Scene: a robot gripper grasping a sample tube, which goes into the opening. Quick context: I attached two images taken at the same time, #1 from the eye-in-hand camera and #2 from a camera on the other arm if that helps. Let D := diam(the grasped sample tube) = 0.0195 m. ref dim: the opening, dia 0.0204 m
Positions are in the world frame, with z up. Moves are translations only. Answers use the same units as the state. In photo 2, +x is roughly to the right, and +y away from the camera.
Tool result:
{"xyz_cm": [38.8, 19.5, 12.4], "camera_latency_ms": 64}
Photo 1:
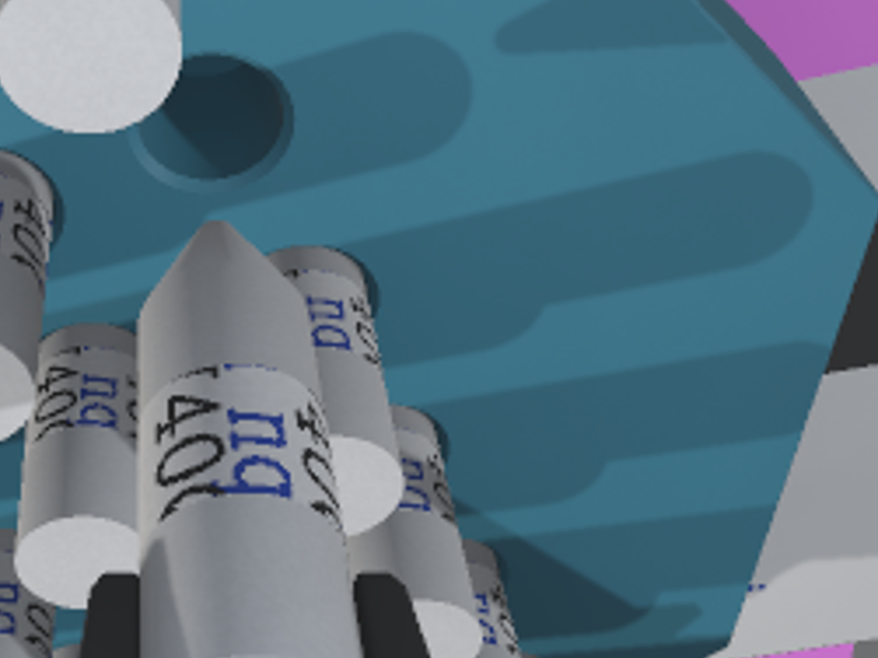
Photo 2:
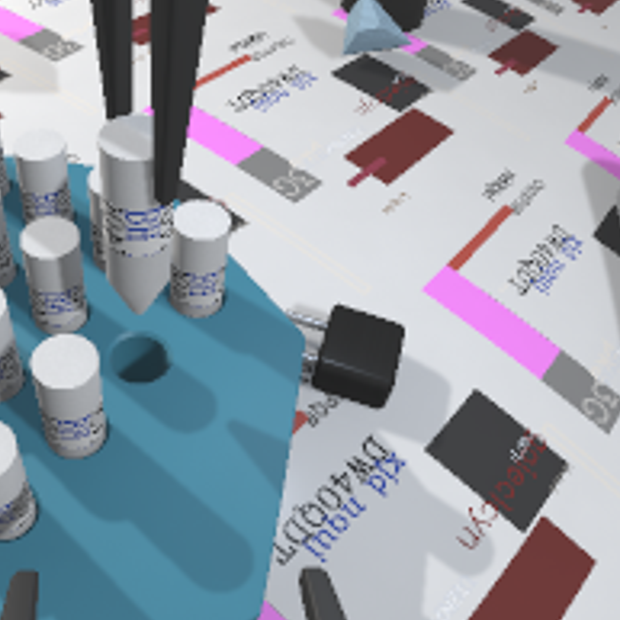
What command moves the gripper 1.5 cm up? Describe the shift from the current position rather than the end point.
[0.0, 0.0, 1.5]
